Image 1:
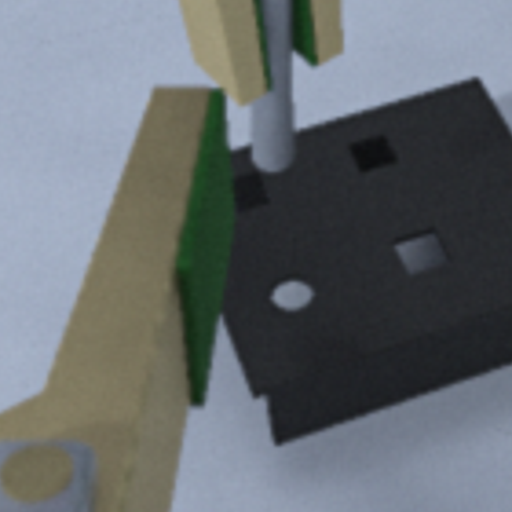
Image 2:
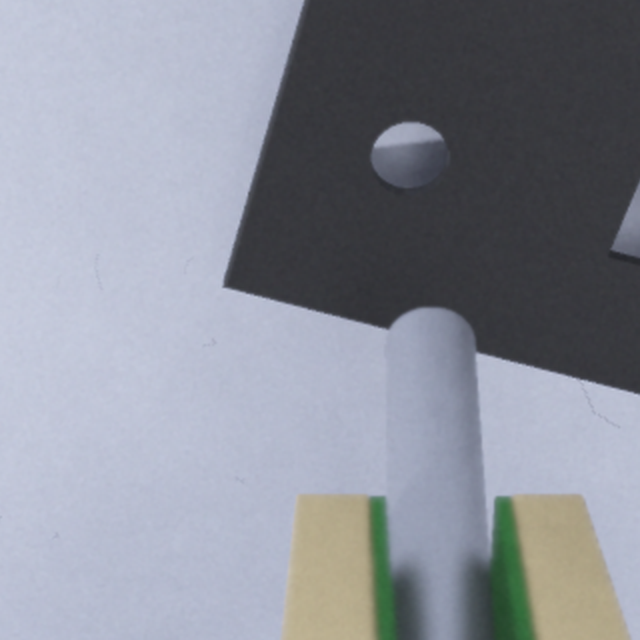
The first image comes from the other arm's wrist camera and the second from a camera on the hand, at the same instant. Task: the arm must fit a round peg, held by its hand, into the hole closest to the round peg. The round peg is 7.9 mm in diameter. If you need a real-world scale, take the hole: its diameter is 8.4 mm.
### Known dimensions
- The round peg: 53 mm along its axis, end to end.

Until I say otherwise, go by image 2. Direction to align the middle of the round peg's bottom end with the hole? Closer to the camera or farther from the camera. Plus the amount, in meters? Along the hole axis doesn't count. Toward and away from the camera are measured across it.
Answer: Farther, 0.0017 m
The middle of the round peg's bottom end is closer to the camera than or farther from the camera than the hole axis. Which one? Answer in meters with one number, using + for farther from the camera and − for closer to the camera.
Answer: -0.0017
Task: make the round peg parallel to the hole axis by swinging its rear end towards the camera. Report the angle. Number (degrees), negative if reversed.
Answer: 7
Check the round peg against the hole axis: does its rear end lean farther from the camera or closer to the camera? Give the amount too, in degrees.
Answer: Farther, 7°
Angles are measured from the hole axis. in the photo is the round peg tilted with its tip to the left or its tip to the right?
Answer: right
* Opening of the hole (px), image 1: [292, 292]
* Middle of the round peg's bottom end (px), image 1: [273, 154]
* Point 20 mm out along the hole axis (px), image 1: [285, 233]
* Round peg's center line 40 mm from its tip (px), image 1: [268, 17]
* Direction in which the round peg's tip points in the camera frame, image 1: [-0.05, 0.57, 0.82]
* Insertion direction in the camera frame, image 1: [0.01, 0.65, 0.76]
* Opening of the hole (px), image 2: [409, 159]
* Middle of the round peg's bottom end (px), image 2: [430, 344]
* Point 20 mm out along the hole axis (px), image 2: [417, 245]
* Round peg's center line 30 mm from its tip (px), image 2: [439, 581]
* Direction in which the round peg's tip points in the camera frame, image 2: [0.03, -0.70, 0.72]
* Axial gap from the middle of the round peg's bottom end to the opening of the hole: 0.0424 m
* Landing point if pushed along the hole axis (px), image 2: [412, 144]
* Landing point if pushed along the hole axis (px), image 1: [288, 286]
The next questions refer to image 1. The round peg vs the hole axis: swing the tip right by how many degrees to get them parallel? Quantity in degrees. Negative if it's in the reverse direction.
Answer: 3
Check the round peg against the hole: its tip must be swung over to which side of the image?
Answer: Right
